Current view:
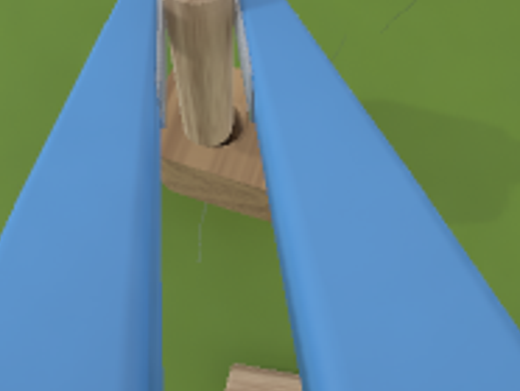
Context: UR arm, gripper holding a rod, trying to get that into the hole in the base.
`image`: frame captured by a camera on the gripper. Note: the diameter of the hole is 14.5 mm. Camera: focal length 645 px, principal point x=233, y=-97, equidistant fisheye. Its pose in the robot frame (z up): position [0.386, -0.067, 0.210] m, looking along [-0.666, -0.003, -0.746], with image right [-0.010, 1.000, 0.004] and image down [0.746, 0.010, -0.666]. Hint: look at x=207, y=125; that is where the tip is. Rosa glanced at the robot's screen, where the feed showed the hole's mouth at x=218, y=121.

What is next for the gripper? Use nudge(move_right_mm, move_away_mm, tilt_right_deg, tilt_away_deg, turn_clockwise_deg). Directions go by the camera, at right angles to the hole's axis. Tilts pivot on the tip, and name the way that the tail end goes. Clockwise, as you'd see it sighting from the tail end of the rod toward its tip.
nudge(3.1, 3.4, 0, -1, 0)

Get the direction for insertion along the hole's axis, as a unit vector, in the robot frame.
[0.00, 0.00, -1.00]

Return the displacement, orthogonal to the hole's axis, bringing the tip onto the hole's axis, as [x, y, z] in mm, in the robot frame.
[-3.7, 2.9, 0.0]

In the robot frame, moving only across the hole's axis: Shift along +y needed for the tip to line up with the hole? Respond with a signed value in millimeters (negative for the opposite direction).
2.9
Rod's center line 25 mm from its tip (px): x=204, y=86
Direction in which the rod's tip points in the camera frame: [0.00, 0.67, 0.74]
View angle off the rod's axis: 23 degrees
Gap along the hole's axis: 6.1 mm
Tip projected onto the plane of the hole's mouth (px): x=208, y=132
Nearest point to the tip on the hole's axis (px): x=218, y=113
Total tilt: 1 degree
